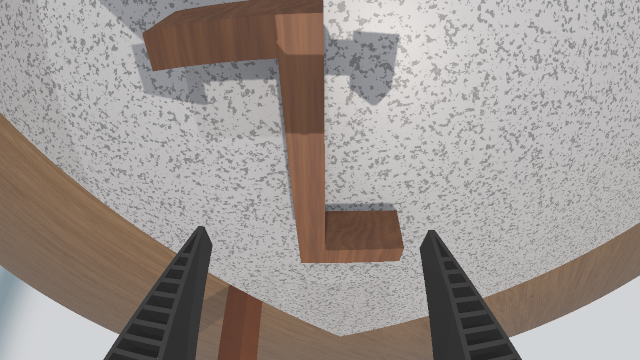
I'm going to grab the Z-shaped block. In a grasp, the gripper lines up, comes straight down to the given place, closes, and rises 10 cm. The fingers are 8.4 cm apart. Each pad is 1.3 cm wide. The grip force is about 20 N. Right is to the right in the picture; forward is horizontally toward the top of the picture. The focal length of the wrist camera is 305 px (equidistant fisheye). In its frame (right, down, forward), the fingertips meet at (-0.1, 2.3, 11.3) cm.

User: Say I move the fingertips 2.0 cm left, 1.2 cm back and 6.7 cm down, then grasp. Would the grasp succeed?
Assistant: Yes

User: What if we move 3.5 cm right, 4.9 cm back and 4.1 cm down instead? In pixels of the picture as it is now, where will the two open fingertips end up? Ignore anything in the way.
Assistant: (306, 228) and (443, 227)

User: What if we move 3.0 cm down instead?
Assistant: (224, 181) and (409, 184)
